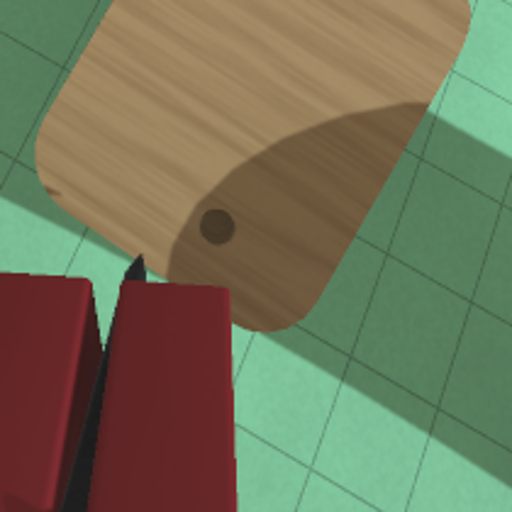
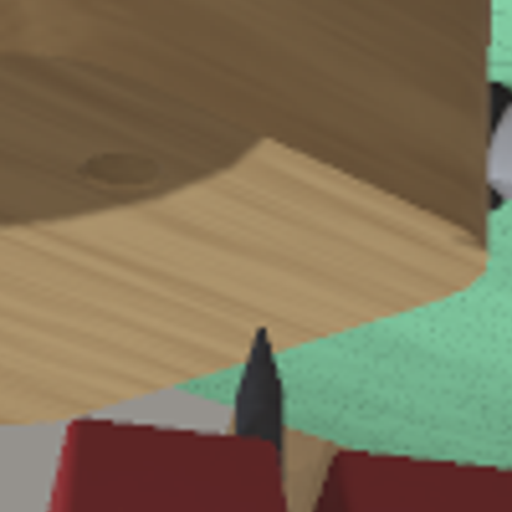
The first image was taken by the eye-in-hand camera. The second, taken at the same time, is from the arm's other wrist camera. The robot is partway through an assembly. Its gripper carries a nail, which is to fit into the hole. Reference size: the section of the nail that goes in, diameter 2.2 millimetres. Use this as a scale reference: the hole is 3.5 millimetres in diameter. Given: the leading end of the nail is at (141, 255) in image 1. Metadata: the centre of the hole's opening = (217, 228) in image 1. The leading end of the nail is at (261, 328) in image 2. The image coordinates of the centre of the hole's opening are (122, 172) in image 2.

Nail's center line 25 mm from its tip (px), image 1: (82, 485)
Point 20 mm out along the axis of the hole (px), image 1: (199, 363)
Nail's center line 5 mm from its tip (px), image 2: (260, 431)
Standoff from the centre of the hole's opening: 0.0065 m
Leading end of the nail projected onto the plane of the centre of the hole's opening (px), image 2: (267, 196)
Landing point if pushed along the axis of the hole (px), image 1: (150, 218)

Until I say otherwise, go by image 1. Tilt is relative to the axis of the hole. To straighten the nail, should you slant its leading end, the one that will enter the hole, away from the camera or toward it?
away

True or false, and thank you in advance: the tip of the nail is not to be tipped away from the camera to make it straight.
False
